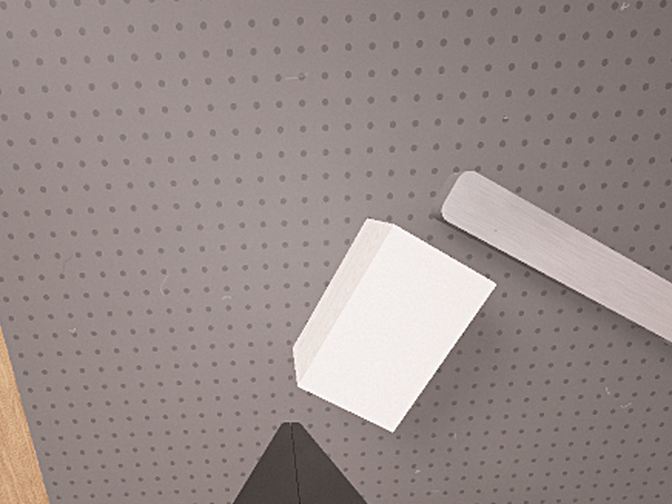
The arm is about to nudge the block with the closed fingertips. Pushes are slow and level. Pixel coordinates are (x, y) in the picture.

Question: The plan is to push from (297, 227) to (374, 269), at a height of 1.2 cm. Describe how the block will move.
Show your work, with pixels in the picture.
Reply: In the picture, it goes mostly right.
The center of mass is at (379, 320). Projected to the push's height, it's at (374, 314).
The push's line passes above the center of mass.
Pushing right, above the center of mass, turns it clockwise.
Answer: It slides, and turns clockwise by about 25° (seen from above).
